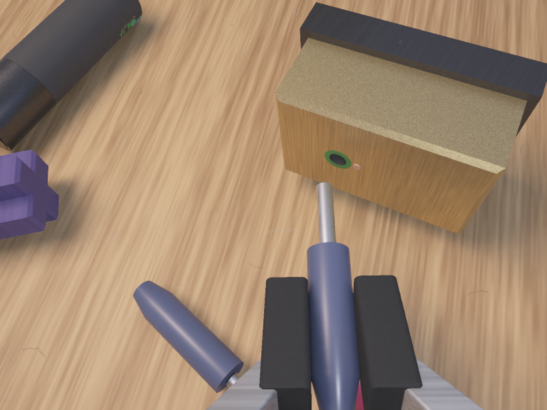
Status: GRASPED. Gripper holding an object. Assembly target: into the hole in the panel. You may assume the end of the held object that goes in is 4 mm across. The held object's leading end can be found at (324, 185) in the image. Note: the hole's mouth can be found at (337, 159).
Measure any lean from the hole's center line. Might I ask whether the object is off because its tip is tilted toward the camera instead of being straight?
No
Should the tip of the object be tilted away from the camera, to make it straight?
No
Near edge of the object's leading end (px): (325, 181)
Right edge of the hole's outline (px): (346, 163)
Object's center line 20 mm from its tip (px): (328, 259)
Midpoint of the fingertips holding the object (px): (330, 296)
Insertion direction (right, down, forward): [0.43, -0.82, 0.38]
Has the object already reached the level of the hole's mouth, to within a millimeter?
No
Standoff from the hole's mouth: 9 mm
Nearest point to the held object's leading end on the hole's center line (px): (324, 187)
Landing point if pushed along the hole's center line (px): (337, 157)
